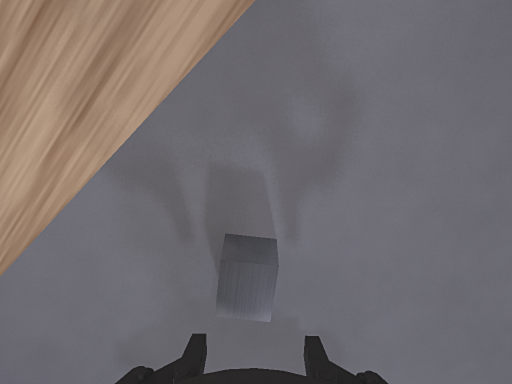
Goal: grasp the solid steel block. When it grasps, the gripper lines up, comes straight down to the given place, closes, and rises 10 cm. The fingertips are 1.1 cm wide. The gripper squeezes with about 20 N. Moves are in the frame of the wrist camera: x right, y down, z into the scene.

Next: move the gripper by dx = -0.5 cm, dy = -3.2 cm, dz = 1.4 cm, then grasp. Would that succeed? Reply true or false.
true

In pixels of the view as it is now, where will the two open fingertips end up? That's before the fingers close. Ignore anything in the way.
[199, 260] and [289, 262]

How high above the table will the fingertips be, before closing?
0.6 cm
